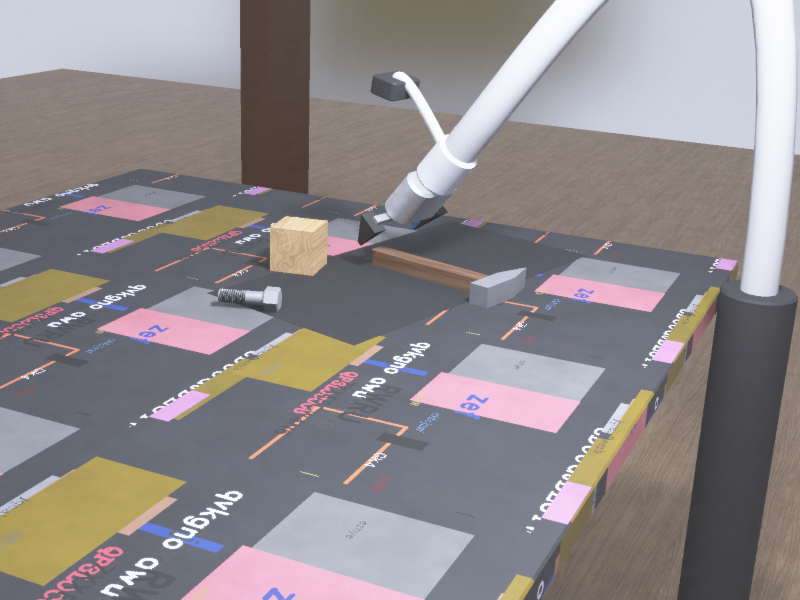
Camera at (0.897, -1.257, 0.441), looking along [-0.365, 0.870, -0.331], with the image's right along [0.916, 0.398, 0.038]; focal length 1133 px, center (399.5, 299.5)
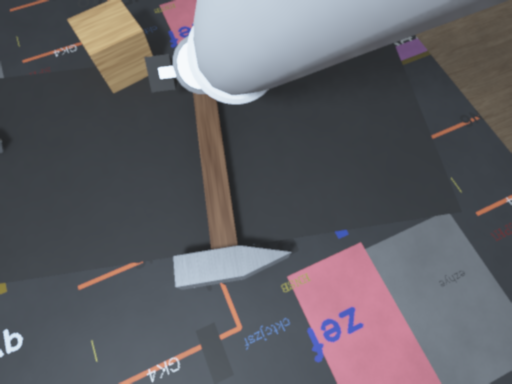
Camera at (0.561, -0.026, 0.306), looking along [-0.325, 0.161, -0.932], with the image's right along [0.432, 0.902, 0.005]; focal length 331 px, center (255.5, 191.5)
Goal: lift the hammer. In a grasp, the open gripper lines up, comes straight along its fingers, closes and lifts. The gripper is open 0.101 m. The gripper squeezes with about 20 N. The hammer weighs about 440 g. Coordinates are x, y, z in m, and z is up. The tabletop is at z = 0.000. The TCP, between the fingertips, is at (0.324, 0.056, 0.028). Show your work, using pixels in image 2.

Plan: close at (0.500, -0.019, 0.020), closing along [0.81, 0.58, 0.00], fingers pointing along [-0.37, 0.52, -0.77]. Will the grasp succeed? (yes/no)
Open fingertips: (182, 221) and (282, 277)
Their height above the table: 0.020 m
Way in: clear.
The fingers overlap it by 0.010 m from their tips.
They meet a corner or a slope.
That's too steep for friction to hold.
Answer: no
